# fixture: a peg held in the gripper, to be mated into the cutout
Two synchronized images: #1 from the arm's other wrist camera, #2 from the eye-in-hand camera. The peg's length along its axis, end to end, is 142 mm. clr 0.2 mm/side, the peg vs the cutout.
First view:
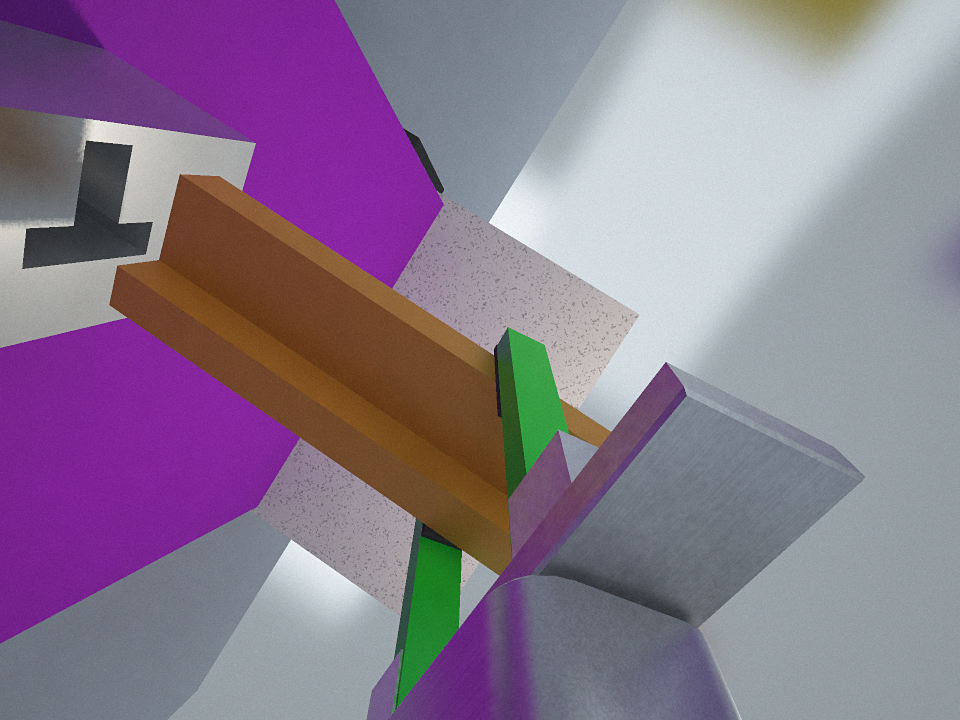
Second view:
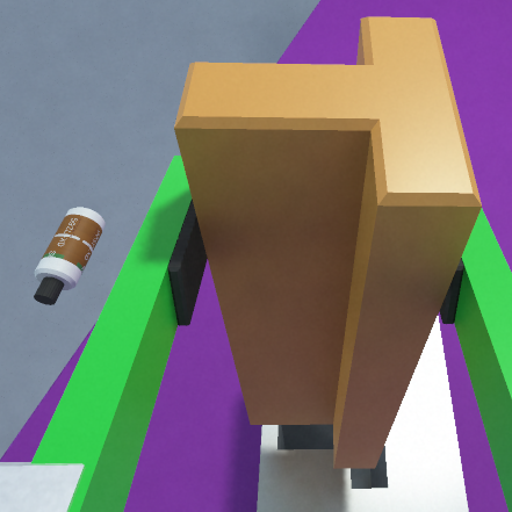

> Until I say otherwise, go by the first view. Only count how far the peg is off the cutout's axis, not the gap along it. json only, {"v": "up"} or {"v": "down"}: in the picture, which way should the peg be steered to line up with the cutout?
{"v": "down"}

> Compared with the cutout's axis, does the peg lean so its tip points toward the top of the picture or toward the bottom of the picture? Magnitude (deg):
Up, 1°

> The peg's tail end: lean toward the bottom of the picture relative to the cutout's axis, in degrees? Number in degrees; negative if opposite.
1

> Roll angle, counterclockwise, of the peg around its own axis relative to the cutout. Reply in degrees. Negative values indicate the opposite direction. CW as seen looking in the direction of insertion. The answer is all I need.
0

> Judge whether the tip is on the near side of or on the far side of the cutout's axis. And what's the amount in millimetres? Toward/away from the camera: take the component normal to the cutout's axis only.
Near side, 4.3 mm

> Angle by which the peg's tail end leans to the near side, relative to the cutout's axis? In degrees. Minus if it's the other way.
0

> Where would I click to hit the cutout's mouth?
(100, 205)

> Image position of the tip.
(181, 235)

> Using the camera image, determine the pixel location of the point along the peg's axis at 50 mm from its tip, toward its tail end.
(312, 322)

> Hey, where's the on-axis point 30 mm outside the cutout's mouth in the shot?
(173, 253)

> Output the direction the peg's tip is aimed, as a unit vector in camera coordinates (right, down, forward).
[-0.83, -0.55, 0.08]

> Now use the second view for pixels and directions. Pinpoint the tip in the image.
(311, 403)

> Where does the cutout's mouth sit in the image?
(331, 428)

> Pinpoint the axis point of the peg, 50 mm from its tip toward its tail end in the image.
(313, 344)

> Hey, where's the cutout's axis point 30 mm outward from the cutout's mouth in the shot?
(333, 403)

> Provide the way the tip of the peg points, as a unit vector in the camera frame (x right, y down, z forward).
[-0.03, 0.66, 0.75]

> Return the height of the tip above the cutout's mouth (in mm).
31.4 mm

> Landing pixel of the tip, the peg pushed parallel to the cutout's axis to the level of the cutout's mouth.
(312, 429)

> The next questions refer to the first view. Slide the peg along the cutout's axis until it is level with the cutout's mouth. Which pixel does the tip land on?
(102, 183)
